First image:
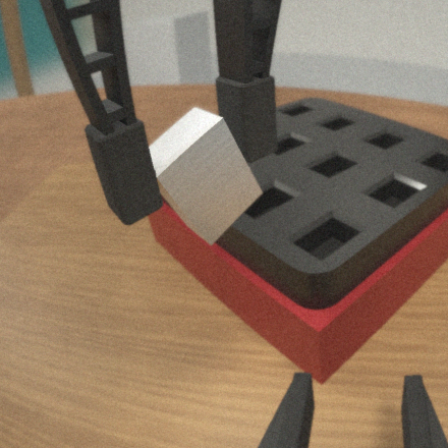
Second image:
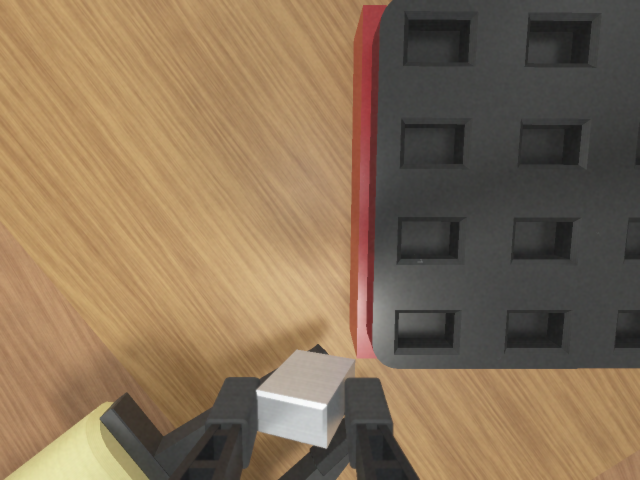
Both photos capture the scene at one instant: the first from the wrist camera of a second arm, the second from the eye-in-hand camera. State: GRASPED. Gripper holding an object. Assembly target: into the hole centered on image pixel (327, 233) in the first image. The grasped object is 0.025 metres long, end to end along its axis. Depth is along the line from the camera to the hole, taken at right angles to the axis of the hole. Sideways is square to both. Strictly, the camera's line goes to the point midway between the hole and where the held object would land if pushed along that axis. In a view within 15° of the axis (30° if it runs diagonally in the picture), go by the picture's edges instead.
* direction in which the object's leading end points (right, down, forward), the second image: [0.35, -0.15, 0.93]
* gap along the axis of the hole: 28.6 mm
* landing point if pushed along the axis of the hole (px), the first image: (242, 292)

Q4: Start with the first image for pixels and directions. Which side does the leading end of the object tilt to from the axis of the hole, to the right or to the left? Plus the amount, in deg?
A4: right, 15 deg

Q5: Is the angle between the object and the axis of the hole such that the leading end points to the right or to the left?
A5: right
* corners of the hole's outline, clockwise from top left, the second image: (400, 314), (456, 314), (454, 350), (398, 350)
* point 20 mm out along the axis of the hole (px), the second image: (445, 356)

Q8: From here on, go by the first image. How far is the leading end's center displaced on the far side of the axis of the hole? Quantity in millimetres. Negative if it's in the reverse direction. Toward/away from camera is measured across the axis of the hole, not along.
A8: -24.3
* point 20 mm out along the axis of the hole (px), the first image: (327, 182)
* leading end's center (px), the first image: (225, 211)
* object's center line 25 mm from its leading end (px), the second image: (289, 419)
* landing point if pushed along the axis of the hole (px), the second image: (323, 333)
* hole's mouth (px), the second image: (427, 332)
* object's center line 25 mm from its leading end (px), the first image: (176, 137)

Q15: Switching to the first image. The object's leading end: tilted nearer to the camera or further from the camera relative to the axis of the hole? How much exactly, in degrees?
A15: further, 15 deg
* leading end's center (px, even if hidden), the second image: (326, 370)

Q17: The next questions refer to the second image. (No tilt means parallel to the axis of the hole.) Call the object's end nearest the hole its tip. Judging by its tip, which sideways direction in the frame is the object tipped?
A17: Right

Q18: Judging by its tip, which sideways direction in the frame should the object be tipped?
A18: Left

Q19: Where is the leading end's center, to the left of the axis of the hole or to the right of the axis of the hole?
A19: left

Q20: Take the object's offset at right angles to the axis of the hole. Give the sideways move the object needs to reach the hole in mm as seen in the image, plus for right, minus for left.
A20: +34.9 mm
